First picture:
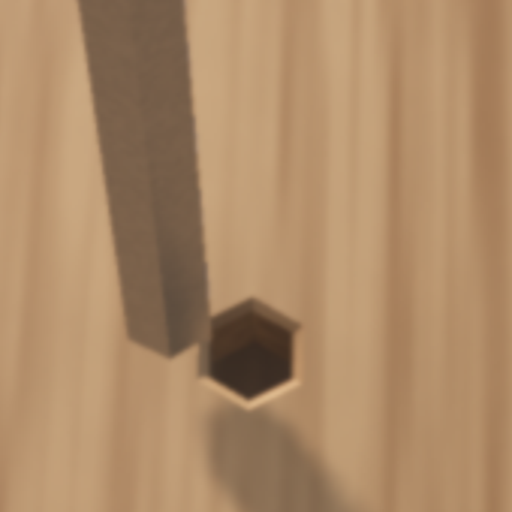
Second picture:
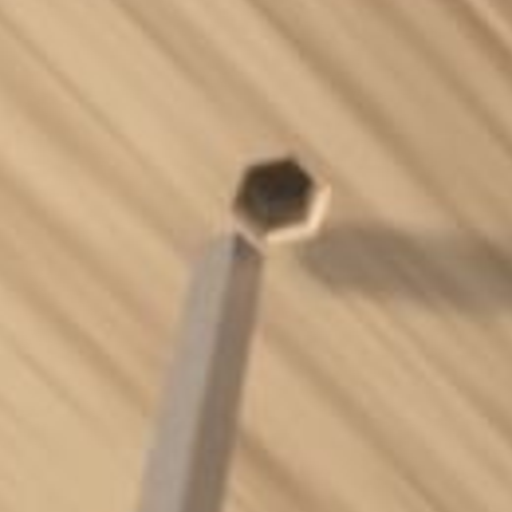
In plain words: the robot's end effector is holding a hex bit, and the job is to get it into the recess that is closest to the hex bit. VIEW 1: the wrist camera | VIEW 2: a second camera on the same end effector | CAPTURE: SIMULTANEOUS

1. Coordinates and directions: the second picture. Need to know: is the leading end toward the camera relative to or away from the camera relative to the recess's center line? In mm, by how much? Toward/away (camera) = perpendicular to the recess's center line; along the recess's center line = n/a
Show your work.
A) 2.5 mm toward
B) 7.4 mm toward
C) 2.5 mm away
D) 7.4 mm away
The second picture: leading end at (227, 265), recess at (280, 199)
The first picture: leading end at (169, 318), recess at (250, 352)
Let g be the gap along the axis, d the offset away from the second picture's camera, and s the offset to the right in the second picture
s ≈ -2.9 mm
In the second picture it looks 3.8 mm out along the axis: 0.4 g + 0.92 d + 0.02 s = 3.8
In the first picture it looks 1.9 mm out along the axis: 0.34 g - 0.6 d - 0.72 s = 1.9
Solving: g = 3.9 mm, d = 2.5 mm
Final answer: C
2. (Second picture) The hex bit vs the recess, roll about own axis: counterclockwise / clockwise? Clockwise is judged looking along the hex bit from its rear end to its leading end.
counterclockwise
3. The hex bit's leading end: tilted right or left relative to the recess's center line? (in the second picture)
right
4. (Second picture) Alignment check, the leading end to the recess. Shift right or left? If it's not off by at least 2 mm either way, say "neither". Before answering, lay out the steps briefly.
Leading end at (227, 265), recess at (280, 199)
Gap along the axis ≈ 3.9 mm
Pushed straight in, it lands at (229, 237)
Its miss has a component of 50.1 px left
Scale that way ≈ 17.07 px/mm
Offset = 50.1 / 17.07 = 2.9 mm
Final answer: right
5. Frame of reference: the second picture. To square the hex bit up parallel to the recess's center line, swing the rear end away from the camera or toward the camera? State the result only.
away
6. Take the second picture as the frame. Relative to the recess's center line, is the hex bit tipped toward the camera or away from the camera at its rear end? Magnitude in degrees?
toward, 3 degrees
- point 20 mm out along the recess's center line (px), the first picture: (237, 192)
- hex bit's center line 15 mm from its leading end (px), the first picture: (152, 170)
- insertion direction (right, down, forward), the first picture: [0.10, 0.42, 0.90]
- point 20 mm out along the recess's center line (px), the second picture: (277, 354)
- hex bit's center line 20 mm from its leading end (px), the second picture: (198, 407)
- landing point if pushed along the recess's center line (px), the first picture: (173, 345)
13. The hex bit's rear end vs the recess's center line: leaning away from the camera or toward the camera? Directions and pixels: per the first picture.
away
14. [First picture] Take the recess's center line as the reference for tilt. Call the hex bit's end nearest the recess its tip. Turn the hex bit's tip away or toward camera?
away
